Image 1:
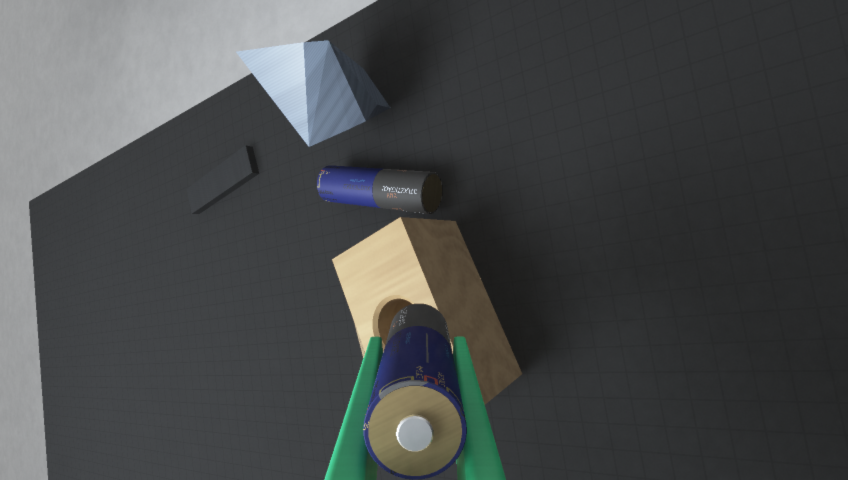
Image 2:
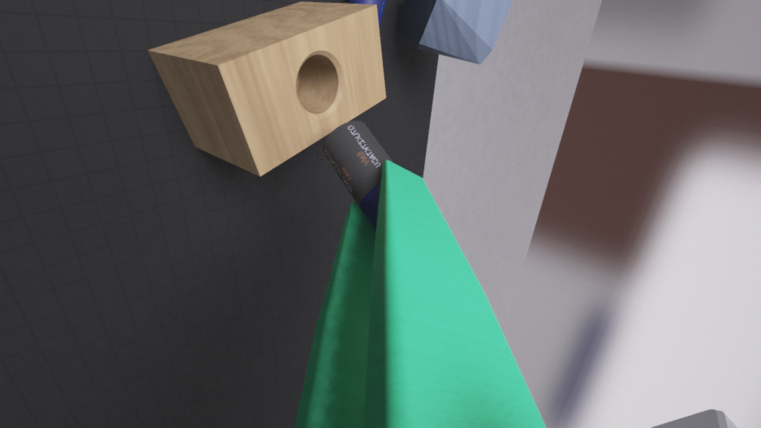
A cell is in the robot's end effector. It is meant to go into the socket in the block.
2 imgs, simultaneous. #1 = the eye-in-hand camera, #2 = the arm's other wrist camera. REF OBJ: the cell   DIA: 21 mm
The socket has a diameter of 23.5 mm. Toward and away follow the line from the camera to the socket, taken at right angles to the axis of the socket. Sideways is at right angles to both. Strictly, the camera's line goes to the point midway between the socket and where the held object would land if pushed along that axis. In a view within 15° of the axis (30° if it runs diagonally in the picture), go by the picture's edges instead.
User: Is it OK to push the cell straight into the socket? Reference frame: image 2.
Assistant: Not yet. Swing the cell's tail end 31.7 degrees toward the top of the picture, pivoting on its tip. Move the cell 18.5 mm toward the top of the picture and 5.4 mm nearer to the camera. Then push it straight in.
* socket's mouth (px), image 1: (397, 327)
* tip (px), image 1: (419, 331)
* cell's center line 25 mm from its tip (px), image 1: (418, 355)
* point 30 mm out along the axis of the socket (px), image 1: (349, 342)
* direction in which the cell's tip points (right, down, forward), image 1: [0.00, -0.08, 1.00]
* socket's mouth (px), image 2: (321, 85)
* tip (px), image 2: (344, 139)
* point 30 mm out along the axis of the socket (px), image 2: (378, 97)
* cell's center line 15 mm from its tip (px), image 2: (363, 165)
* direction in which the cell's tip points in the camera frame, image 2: [-0.53, -0.78, 0.34]
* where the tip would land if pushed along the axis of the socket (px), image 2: (321, 132)
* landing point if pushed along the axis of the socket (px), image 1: (437, 324)
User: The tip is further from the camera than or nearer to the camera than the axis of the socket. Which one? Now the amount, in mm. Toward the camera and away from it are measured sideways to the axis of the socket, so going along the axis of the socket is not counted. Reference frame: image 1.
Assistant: 18.8 mm nearer
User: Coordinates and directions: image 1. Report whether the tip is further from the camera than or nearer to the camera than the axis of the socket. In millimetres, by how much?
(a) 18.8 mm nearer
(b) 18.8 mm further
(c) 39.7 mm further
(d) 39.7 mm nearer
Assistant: a
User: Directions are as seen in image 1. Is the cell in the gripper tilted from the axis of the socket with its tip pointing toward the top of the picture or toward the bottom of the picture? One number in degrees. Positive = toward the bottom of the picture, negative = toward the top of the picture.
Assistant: -14.6
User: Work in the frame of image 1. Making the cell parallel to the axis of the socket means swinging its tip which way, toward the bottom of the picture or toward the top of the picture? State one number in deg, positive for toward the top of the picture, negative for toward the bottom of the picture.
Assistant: -14.6
